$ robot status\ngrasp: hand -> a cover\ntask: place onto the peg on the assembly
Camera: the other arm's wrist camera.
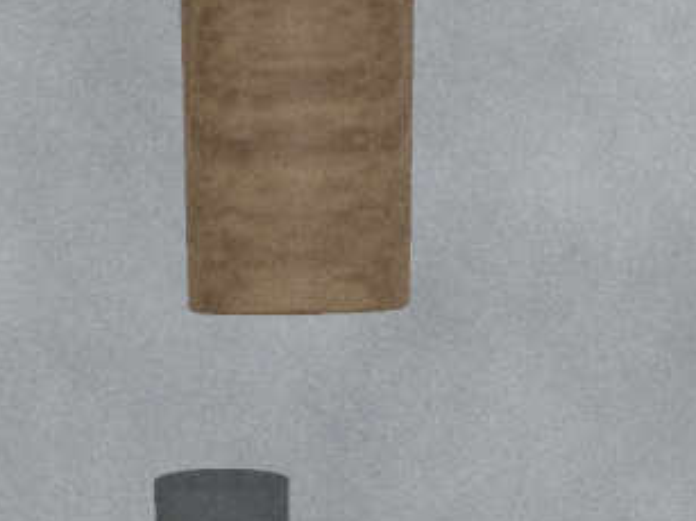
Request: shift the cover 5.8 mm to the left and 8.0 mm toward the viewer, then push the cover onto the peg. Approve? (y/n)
Yes. It's already straight, so go ahead.
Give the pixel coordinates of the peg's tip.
(221, 479)
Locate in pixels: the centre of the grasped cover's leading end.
(298, 309)
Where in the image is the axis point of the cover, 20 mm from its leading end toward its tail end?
(297, 31)
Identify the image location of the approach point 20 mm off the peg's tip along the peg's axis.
(220, 200)
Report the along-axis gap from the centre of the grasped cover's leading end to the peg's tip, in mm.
11.9 mm
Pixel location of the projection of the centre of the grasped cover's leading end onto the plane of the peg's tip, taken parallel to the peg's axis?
(297, 461)
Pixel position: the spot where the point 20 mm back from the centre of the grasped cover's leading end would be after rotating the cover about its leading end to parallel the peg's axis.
(301, 30)
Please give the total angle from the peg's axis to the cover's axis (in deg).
1°
